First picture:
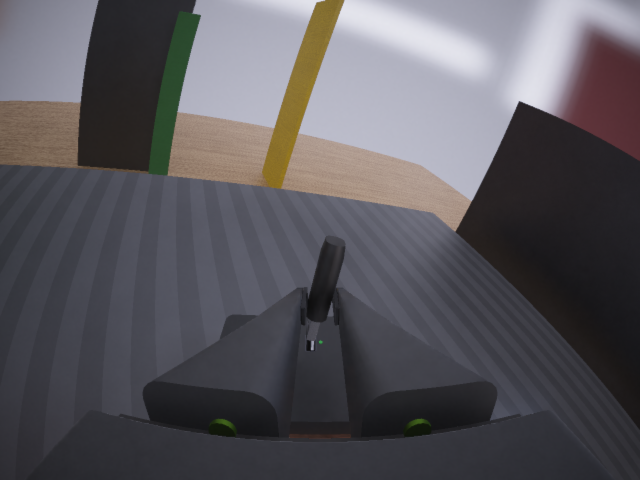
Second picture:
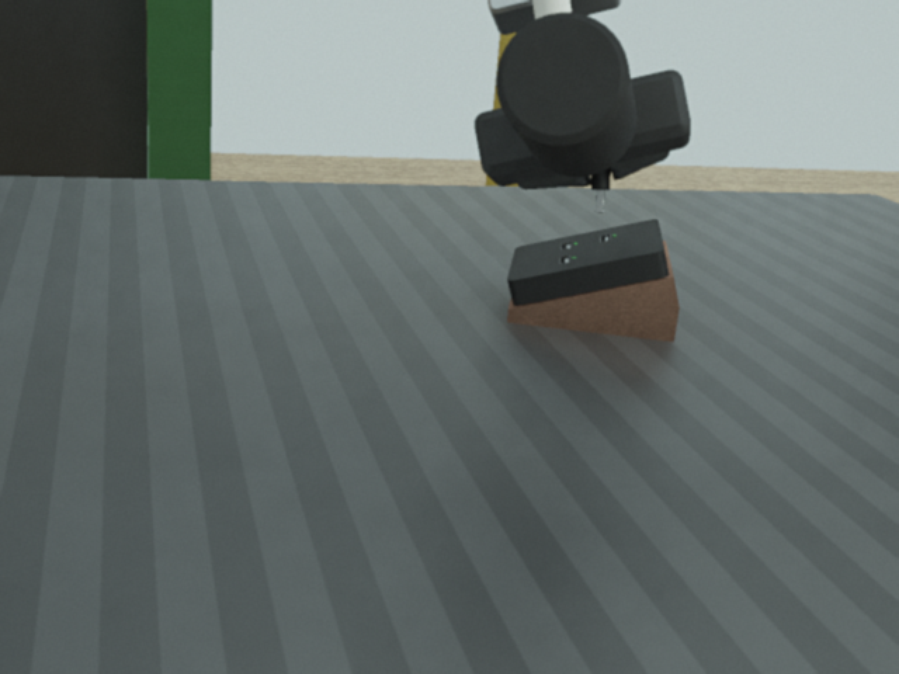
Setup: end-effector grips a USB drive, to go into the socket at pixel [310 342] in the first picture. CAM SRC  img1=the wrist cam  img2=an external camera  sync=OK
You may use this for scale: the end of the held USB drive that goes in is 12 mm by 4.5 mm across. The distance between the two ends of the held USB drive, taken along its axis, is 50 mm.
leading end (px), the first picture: (310, 333)
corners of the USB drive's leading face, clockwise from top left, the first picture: (306, 326), (314, 328), (314, 341), (305, 340)
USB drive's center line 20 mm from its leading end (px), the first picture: (319, 299)
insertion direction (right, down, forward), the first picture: [0.00, 0.87, 0.50]
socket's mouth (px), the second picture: (605, 238)
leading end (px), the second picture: (599, 212)
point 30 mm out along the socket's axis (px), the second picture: (594, 186)
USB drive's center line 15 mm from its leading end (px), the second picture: (600, 184)
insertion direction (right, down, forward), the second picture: [0.23, 0.93, 0.30]
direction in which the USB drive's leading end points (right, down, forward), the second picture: [-0.03, 0.99, 0.13]
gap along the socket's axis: 17.2 mm
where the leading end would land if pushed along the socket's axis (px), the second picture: (605, 242)
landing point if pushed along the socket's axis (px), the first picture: (311, 355)
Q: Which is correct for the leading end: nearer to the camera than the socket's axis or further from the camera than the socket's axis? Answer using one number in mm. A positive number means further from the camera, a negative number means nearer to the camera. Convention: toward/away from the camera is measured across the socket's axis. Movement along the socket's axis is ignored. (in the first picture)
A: -9.5
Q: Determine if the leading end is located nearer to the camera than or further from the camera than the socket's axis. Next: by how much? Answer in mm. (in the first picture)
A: 9.5 mm nearer
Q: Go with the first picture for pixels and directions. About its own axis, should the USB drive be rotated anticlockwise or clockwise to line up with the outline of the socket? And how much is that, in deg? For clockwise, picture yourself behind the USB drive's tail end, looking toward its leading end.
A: 0 deg
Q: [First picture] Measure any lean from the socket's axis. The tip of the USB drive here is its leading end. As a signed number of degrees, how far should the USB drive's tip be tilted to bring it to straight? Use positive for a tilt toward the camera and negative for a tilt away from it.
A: -12°
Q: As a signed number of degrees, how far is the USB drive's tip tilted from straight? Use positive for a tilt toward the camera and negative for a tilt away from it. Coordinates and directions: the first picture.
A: +12°
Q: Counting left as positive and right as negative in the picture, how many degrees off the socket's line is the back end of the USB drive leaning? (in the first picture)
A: -14°
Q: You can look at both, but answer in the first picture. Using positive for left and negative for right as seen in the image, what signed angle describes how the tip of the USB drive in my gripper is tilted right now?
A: 14°
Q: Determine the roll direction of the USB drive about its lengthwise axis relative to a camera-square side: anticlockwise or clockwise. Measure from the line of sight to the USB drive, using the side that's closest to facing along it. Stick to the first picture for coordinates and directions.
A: anticlockwise
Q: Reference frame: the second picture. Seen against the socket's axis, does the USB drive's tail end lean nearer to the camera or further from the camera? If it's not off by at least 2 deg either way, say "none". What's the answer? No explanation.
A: further
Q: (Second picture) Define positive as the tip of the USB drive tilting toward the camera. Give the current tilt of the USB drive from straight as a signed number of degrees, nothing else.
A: 12
